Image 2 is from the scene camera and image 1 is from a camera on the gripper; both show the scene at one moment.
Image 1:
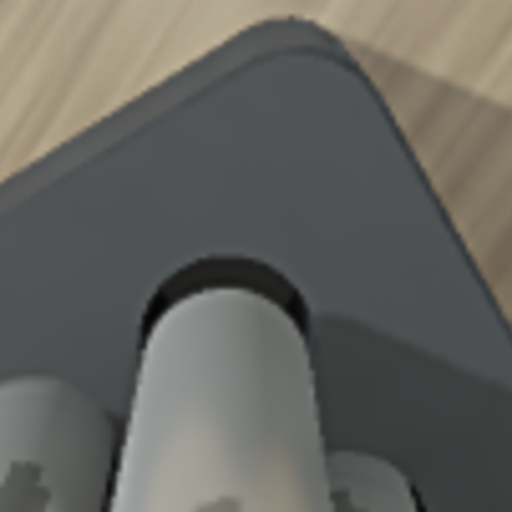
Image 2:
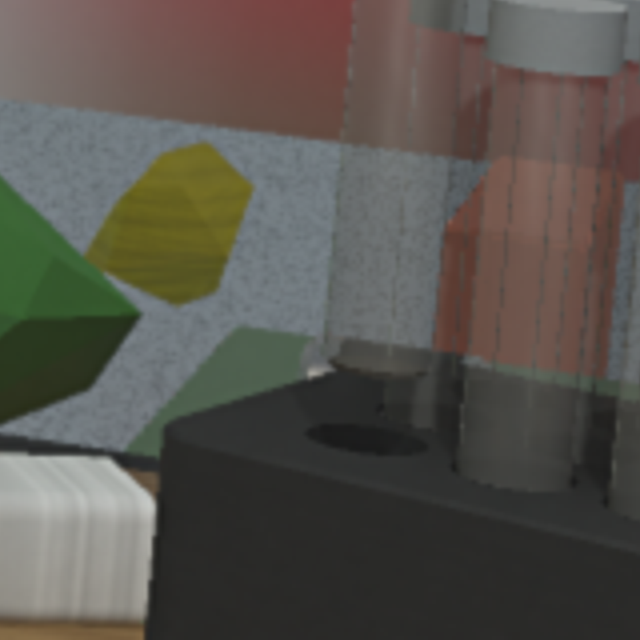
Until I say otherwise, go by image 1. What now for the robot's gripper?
It's lined up and straight, so guide it straight in.
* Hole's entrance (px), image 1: x=227, y=344
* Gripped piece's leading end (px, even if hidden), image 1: x=226, y=370
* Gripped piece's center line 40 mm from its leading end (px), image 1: x=223, y=483
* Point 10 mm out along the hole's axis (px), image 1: x=226, y=366
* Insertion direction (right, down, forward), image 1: [0.02, -0.34, 0.94]
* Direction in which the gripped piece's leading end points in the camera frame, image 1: [0.02, -0.34, 0.94]
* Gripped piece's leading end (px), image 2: x=376, y=367
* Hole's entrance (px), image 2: x=366, y=439
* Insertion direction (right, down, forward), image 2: [-0.08, 0.99, 0.07]
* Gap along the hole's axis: 10 mm
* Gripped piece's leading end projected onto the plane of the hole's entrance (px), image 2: x=369, y=439
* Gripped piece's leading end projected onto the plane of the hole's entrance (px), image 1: x=226, y=349
